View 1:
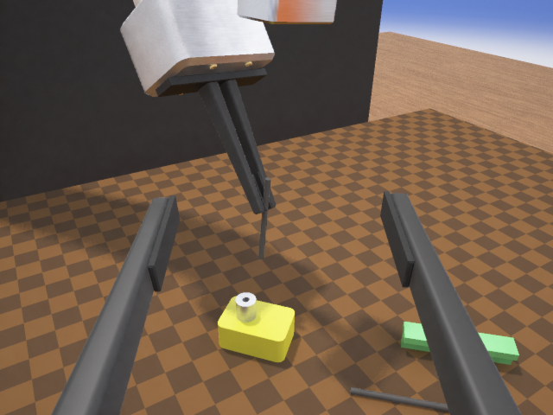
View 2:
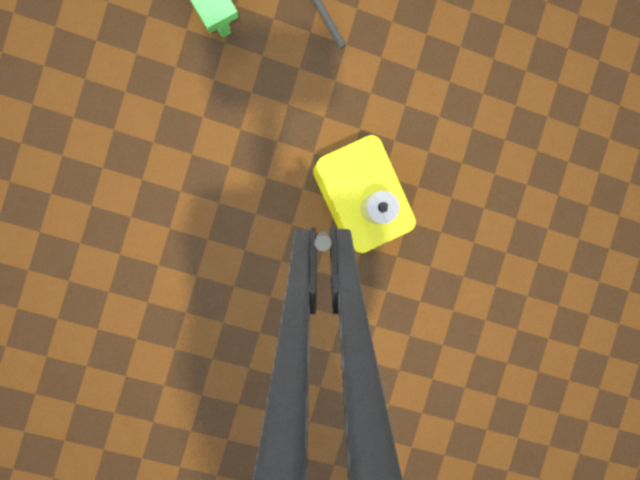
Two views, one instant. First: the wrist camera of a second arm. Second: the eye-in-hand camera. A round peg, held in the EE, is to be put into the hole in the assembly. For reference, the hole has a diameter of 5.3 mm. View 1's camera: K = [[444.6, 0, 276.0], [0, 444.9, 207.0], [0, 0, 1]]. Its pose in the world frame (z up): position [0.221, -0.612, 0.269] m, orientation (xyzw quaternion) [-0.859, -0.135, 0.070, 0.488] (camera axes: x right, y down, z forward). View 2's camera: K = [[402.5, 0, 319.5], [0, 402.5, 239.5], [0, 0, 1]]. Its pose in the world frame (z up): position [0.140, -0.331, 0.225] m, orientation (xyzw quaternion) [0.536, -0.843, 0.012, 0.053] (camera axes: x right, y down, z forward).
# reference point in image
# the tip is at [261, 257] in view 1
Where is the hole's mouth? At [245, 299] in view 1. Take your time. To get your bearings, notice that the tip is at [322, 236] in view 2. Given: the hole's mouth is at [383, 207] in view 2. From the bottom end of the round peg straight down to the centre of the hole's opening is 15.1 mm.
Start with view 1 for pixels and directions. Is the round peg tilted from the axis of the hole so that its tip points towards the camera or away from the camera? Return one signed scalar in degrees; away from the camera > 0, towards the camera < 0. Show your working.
If it were straight, the round peg would be seen about 53° from end-on
It's seen about 57° from end-on
Its back end leans 57 - 53 = 4° away from the camera, so its tip points towards the camera
=> -4
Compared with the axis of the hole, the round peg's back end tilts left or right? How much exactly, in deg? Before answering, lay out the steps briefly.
Tip at [261, 257]
50 mm back along its center line: [266, 201]
If it were straight, that would be at [260, 203]
The difference has a component of 5.5 px right
At about 1.36 px/mm, that's 5.5 / 1.36 = 4.0 mm
Its back end leans asin(4.0 / 50) = 5° that way, so its tip points left
=> Right, 5 deg
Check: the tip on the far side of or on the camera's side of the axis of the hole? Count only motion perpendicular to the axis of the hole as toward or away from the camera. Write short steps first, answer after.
View 1: tip at [261, 257], hole at [245, 299]
View 2: tip at [322, 236], hole at [383, 207]
Let g be the gap along the axis, d the offset away from view 1's camera, and s the offset to the right in view 1
s ≈ 12.3 mm
In view 1 it looks 31.6 mm out along the axis: 0.74 g + 0.68 d - 0.02 s = 31.6
In view 2 it looks -27.0 mm out along the axis: 0.26 g - 0.78 d - 0.57 s = -27.0
Solving: g = 14.9 mm, d = 30.6 mm
=> Far side
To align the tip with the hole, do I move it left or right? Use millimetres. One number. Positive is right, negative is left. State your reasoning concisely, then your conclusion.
Tip at [261, 257], hole at [245, 299]
Gap along the axis ≈ 15.1 mm
Pushed straight in, it lands at [261, 272]
Its miss has a component of 15.9 px right
Scale that way ≈ 1.29 px/mm
Offset = 15.9 / 1.29 = 12.3 mm
=> -12.3
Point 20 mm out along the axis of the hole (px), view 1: [245, 278]
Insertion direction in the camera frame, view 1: [-0.01, 0.86, 0.51]
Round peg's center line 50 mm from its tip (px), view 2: [322, 240]
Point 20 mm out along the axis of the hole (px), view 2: [395, 205]
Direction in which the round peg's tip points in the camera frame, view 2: [0.01, -0.03, 1.00]
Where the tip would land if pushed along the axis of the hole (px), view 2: [319, 235]
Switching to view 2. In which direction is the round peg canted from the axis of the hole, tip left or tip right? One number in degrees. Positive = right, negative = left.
+6
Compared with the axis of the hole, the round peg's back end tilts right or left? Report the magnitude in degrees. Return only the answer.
Left, 6 deg
